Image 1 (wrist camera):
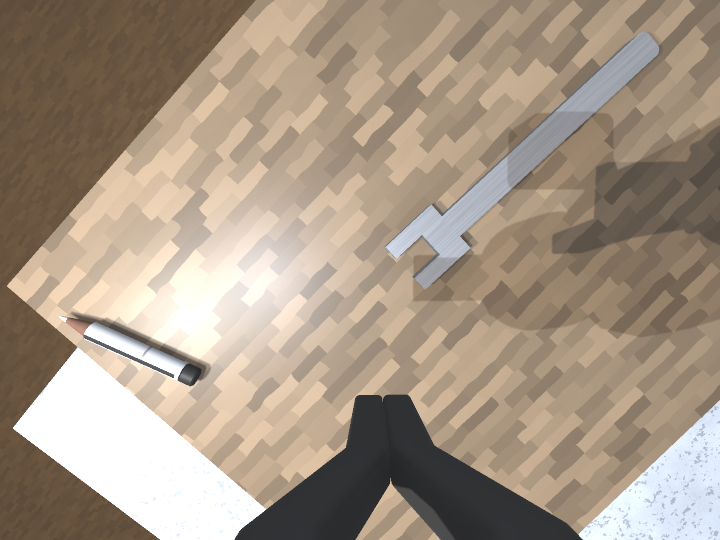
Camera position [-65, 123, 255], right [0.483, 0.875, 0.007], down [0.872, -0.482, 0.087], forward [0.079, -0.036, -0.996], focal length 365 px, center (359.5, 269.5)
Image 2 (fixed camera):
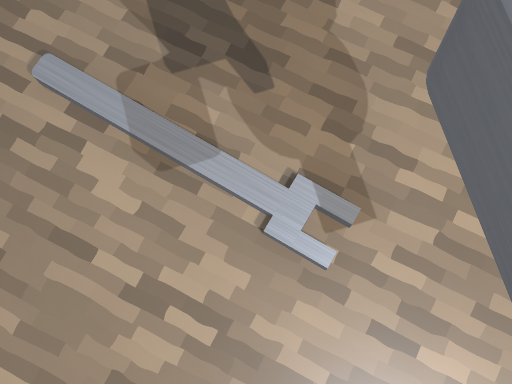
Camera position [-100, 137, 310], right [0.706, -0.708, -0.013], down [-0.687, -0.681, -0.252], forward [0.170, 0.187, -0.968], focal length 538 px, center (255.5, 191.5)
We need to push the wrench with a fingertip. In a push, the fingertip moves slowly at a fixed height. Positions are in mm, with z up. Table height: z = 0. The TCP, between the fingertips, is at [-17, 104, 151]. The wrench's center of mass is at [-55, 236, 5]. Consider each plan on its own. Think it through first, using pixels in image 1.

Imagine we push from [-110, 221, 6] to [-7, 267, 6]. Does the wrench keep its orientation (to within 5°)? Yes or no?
Center of mass: [511, 169]
Path: [454, 106] to [585, 210]
Looking along the push, its line passes 9 mm left of the center of mass.
Pushing on the left turns it clockwise.
Answer: No

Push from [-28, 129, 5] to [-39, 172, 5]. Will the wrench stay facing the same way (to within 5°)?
Center of mass: [511, 169]
Path: [390, 280] to [438, 236]
The line of the push goes through the center of mass.
That leaves almost no lever to turn it.
Answer: Yes.

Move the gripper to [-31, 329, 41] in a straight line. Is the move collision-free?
Path of the gripper's tip: [382, 412] to [702, 115]
Height above the table: 151 mm to 41 mm
Nothing is in the way.
Answer: Yes.

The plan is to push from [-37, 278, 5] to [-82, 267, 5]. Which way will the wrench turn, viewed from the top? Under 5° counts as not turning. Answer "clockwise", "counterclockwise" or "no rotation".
Center of mass: [511, 169]
Path: [579, 162] to [535, 110]
Looking along the push, its line passes 37 mm right of the center of mass.
Pushing on the right turns it counterclockwise.
Answer: counterclockwise

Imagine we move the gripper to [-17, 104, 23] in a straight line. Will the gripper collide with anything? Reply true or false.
Path of the gripper's tip: [382, 412] to [369, 317]
Height above the table: 151 mm to 23 mm
Nothing is in the way.
Answer: false
